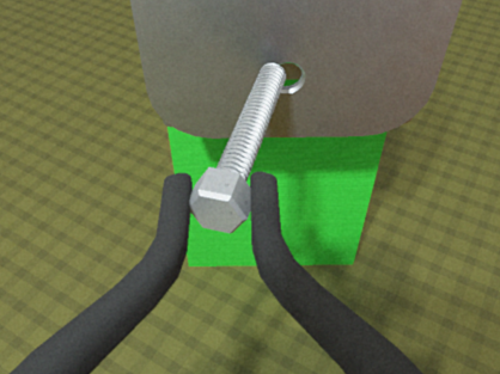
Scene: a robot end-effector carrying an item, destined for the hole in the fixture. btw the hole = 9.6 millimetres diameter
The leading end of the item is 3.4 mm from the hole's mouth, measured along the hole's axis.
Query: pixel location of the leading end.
(273, 74)
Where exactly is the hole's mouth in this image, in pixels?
(287, 78)
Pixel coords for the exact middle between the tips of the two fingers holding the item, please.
(221, 182)
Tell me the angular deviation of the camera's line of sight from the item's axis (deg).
35°
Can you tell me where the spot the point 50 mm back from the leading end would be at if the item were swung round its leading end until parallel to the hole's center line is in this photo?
(284, 200)
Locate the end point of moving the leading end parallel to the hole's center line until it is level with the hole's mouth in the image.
(272, 67)
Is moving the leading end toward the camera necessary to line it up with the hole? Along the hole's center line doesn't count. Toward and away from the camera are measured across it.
no
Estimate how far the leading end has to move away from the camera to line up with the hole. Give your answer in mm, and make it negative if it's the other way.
4.3
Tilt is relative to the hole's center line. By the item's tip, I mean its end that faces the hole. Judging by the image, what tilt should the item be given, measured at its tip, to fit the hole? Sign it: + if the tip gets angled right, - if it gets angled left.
-16°
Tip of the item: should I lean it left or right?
Left.
